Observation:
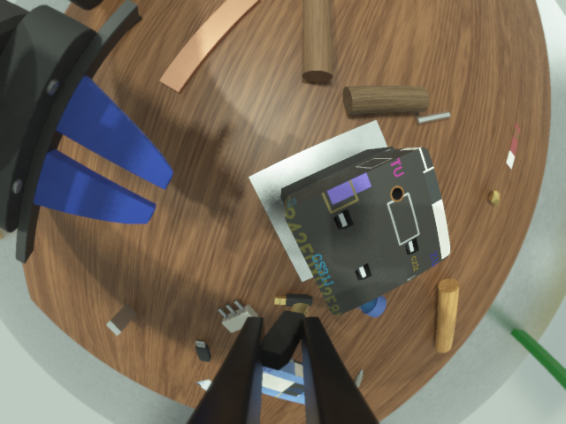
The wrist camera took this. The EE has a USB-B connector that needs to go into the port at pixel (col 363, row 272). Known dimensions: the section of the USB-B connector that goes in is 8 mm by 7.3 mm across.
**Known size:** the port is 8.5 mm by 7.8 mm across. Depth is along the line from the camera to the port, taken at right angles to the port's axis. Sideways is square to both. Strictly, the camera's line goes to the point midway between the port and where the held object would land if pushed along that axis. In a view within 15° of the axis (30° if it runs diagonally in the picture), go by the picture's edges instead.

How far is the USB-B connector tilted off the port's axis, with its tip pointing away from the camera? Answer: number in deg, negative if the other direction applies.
15.4
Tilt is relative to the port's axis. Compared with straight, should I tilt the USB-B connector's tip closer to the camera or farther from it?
Closer to the camera.
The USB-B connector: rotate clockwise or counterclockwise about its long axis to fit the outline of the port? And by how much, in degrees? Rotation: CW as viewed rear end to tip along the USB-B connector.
25.5° counterclockwise
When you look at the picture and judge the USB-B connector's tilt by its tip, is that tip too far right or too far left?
The tip is too far right.
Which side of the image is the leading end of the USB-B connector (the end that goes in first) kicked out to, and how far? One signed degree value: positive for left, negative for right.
-15.1°
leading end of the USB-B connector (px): (301, 309)
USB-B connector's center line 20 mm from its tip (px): (288, 331)
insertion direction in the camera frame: [0.00, -0.22, 0.98]
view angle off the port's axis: 35.2°
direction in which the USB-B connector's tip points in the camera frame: [0.34, -0.07, 0.94]
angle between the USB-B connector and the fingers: 21.4°
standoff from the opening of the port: 7.8 mm
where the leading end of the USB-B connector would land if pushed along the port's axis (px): (300, 300)
